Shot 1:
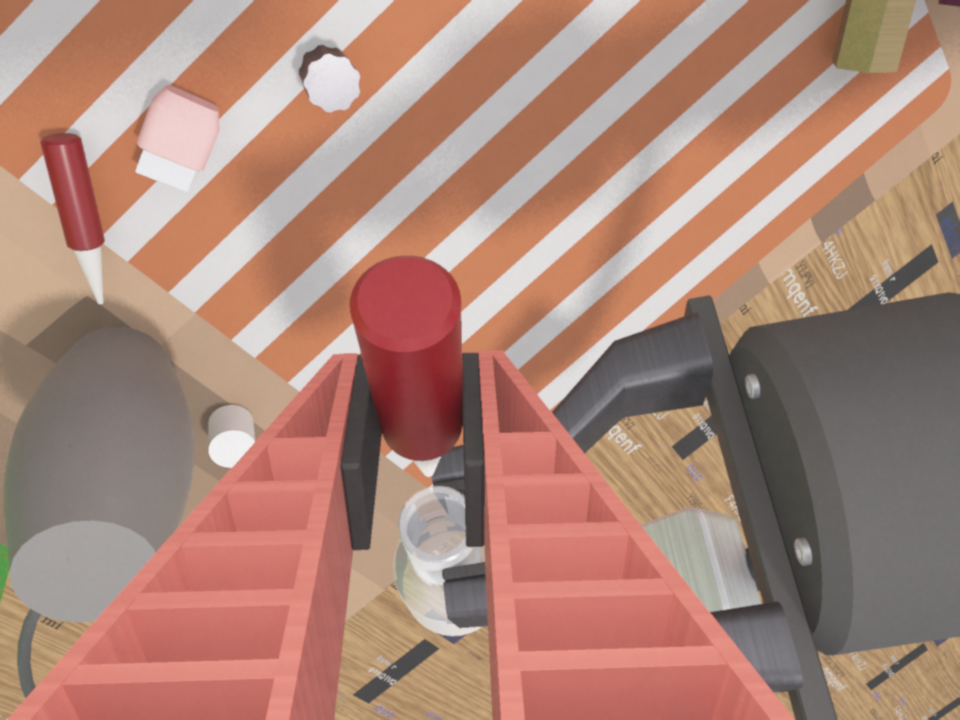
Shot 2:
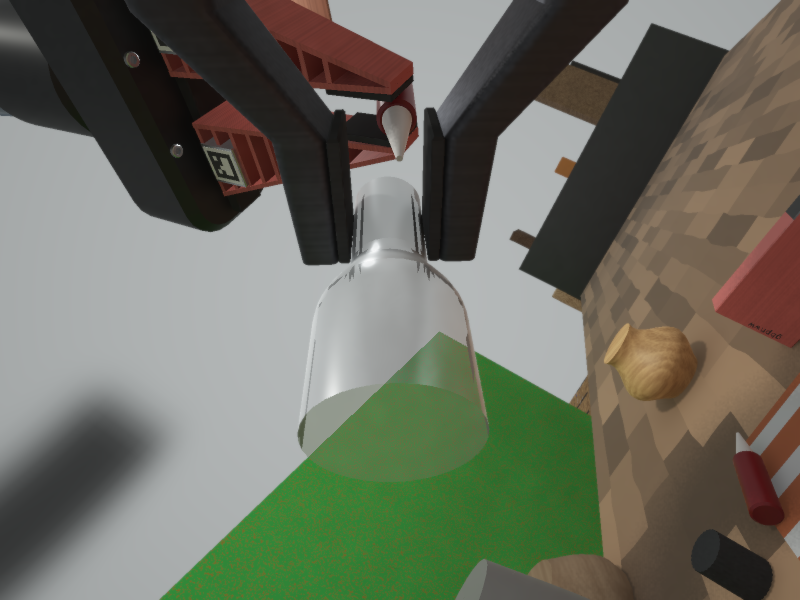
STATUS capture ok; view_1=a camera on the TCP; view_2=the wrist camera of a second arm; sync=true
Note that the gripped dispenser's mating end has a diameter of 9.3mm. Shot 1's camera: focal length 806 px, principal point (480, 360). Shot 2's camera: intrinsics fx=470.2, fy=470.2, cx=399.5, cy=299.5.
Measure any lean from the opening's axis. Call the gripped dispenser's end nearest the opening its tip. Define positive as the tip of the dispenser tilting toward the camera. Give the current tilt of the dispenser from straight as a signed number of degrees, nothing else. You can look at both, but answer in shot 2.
-2.4
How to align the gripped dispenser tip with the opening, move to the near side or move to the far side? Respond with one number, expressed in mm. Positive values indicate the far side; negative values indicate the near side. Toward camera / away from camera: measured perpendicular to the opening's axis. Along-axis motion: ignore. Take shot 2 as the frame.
+0.5
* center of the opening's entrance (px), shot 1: (436, 523)
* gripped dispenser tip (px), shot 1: (428, 471)
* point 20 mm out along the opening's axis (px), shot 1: (428, 494)
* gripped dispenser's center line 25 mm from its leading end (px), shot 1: (421, 419)
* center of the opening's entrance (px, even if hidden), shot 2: (387, 205)
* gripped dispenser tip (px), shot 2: (399, 158)
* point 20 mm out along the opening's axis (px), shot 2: (386, 164)
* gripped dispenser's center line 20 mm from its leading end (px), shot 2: (397, 124)
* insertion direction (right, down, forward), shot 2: [0.03, 0.70, -0.72]
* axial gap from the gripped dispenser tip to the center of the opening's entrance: 22.2 mm
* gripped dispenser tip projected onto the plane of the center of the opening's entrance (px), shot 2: (402, 202)
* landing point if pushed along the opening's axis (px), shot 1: (437, 505)
